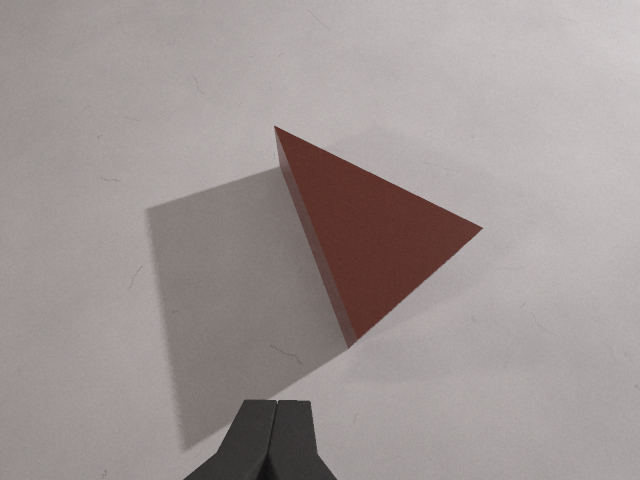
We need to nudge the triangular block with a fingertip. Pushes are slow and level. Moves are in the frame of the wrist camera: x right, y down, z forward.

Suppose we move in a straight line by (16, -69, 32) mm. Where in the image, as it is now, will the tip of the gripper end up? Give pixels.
(327, 195)

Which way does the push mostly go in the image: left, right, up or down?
up

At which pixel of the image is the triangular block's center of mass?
(361, 236)

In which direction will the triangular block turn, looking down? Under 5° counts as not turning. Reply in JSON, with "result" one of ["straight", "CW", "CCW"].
{"result": "CW"}

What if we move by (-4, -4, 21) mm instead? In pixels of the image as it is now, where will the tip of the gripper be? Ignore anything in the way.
(274, 372)

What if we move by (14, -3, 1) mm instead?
(324, 405)
